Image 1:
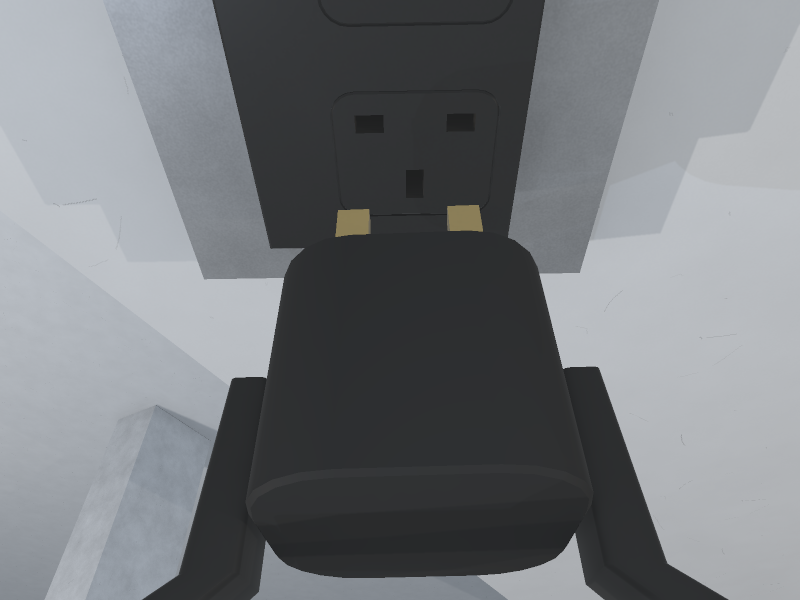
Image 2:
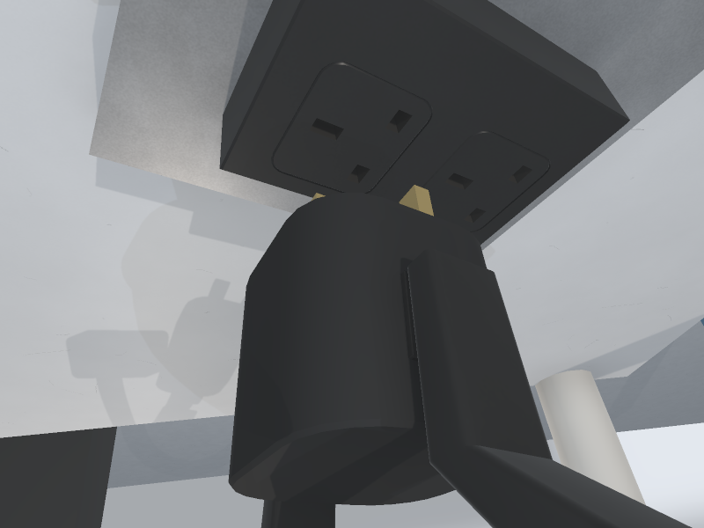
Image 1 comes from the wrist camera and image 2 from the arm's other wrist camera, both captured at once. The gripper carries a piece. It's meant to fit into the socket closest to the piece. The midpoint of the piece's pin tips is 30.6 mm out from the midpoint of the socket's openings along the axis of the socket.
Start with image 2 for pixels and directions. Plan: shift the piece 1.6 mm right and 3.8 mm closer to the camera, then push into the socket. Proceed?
Not yet. That move goes the wrong way. Swing the piece's tail end 3.2 degrees right and 2.2 degrees farther from the camera, pivoting on its leading end. Move the piece 1.6 mm right and 3.8 mm farther from the camera. Then slide it straight in.
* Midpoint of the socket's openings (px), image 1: [414, 158]
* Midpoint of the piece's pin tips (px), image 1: [409, 247]
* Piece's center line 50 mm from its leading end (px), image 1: [417, 466]
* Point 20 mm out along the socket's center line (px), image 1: [417, 205]
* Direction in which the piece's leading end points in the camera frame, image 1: [-0.01, -0.75, 0.66]
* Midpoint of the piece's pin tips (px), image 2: [355, 211]
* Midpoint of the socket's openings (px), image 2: [349, 138]
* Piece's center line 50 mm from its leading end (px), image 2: [371, 413]
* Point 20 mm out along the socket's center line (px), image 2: [358, 189]
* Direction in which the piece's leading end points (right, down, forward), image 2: [-0.06, -0.80, 0.60]
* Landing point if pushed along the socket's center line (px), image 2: [342, 129]
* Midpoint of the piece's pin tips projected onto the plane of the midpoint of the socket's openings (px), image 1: [407, 171]

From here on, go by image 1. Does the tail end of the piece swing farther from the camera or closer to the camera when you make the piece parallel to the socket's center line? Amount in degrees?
Closer, 3.8 degrees

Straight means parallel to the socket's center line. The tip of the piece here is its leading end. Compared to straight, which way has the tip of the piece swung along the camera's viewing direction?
Toward the camera
